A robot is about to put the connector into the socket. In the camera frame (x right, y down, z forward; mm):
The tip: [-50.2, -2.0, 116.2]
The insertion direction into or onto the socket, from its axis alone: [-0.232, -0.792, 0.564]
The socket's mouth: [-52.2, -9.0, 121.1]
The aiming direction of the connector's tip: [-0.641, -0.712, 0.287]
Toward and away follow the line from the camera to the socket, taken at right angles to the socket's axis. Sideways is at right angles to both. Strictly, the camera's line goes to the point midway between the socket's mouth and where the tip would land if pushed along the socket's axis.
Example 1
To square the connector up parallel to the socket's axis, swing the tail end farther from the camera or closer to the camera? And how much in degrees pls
1° closer
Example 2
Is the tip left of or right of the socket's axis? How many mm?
0 mm
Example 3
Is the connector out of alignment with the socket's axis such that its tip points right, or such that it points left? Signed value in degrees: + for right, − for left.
-29
